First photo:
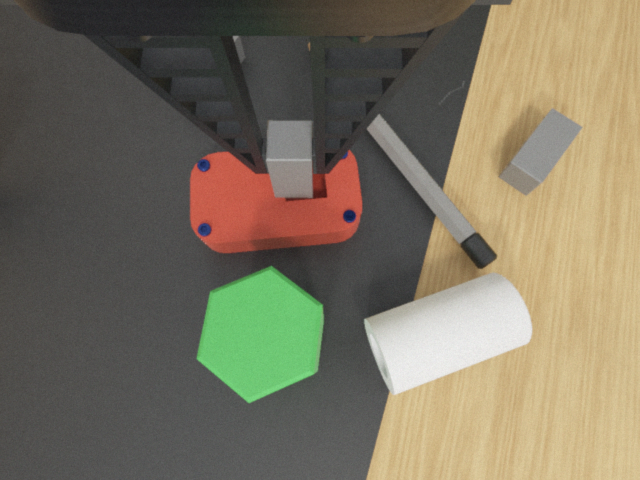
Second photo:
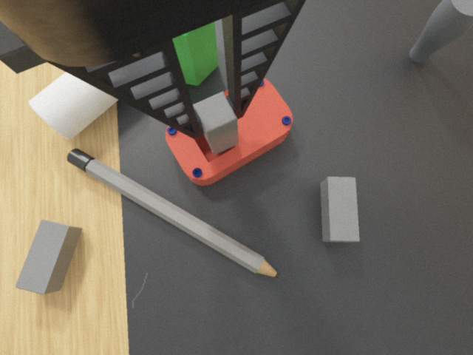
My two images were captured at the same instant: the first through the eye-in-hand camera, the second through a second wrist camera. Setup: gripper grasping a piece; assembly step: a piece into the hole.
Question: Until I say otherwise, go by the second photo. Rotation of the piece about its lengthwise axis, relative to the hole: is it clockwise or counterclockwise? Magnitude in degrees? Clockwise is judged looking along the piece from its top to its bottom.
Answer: clockwise, 6 deg
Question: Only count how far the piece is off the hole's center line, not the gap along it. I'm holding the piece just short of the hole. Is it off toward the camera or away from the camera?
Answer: It's off away from the camera.
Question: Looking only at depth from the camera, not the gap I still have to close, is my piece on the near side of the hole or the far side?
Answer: It's on the far side.
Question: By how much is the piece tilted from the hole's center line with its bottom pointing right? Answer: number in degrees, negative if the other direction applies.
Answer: 2
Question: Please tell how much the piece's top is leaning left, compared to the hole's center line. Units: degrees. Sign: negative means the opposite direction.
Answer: 2
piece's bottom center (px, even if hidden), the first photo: (294, 180)
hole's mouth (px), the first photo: (304, 180)
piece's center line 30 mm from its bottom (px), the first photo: (289, 143)
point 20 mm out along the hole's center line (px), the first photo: (301, 156)
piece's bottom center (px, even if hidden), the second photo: (220, 137)
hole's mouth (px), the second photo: (213, 142)
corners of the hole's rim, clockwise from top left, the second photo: (192, 137), (219, 122), (235, 147), (208, 162)
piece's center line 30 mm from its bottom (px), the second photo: (215, 114)
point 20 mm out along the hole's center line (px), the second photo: (211, 127)
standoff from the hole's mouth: 0 mm
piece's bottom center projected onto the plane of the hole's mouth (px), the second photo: (220, 138)
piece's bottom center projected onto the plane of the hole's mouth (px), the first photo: (294, 181)
